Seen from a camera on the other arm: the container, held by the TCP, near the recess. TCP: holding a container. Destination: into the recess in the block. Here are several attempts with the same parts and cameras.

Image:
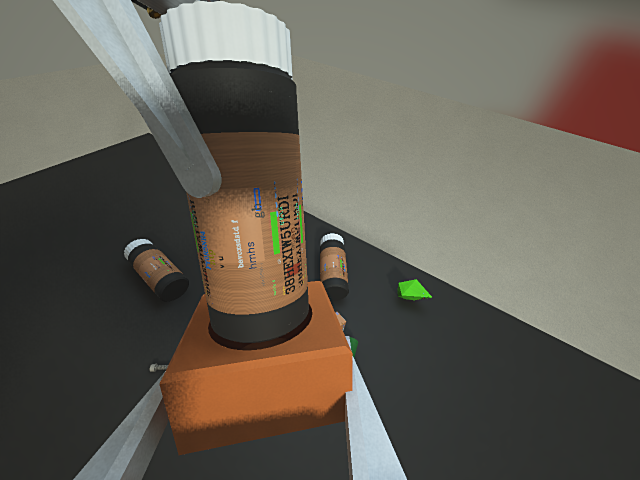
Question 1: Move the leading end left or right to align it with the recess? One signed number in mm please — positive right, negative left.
0
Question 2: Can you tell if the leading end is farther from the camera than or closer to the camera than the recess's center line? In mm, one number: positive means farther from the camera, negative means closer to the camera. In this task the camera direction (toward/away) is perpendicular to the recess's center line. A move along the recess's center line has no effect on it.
0
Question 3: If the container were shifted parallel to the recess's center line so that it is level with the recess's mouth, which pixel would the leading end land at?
(262, 315)
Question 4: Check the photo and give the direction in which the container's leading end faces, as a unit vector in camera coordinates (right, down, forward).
[0.04, 0.95, 0.30]
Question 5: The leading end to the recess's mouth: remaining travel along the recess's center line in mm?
0 mm

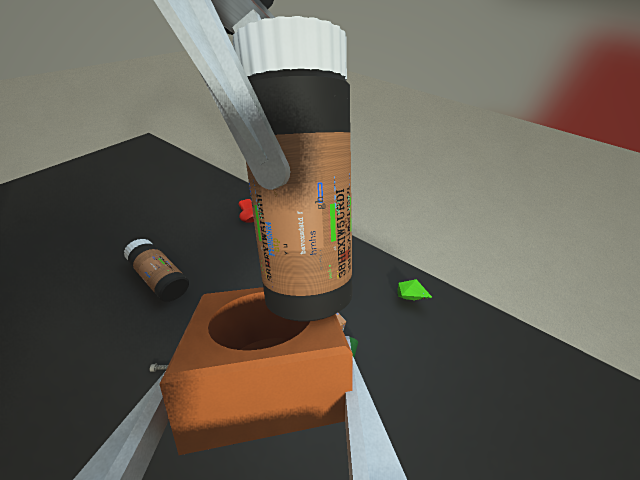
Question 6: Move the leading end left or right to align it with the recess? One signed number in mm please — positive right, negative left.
-20
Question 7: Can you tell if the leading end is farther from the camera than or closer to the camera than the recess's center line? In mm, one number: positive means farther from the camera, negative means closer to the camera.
9
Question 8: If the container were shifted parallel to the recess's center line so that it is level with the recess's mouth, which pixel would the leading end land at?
(309, 299)
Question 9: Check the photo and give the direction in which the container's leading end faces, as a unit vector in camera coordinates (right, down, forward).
[0.05, 0.94, 0.33]
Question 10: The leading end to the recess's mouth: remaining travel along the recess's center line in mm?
1 mm

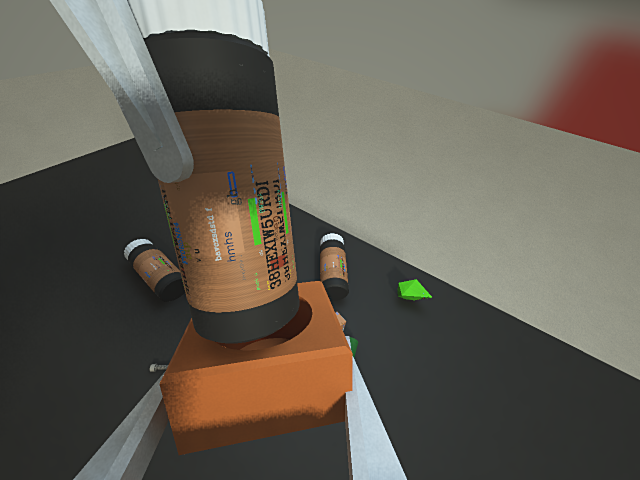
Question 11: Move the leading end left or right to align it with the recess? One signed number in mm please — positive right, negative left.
5
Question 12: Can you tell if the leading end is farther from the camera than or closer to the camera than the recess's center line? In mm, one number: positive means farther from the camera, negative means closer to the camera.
-5
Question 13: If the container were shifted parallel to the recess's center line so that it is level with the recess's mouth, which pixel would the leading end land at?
(251, 324)
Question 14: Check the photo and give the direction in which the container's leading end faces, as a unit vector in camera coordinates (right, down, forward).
[0.08, 0.96, 0.29]
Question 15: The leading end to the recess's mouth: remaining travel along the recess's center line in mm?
5 mm

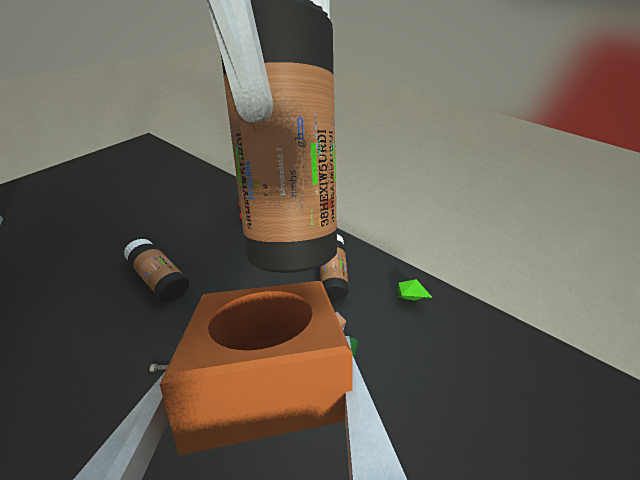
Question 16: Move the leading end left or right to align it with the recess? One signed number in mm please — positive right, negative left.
-15
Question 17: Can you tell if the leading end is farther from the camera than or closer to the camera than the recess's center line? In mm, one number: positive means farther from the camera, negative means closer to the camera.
11
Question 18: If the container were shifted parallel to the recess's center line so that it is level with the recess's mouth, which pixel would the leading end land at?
(295, 297)
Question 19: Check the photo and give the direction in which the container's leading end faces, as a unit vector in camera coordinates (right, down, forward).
[0.04, 0.95, 0.30]
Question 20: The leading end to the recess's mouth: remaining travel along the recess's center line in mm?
20 mm

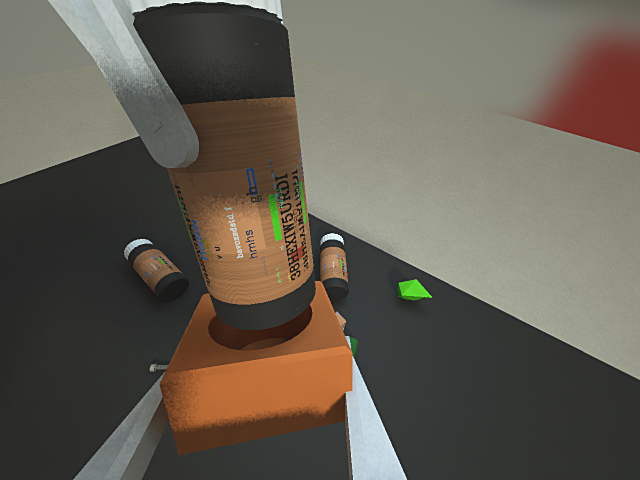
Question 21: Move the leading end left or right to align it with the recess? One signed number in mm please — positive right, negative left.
-3
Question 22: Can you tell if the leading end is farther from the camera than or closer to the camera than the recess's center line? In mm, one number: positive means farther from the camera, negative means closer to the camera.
-2
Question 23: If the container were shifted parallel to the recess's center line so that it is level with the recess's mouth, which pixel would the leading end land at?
(269, 317)
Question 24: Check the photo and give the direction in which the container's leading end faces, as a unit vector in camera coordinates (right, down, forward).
[0.08, 0.89, 0.45]
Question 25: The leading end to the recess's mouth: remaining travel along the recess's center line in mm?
9 mm
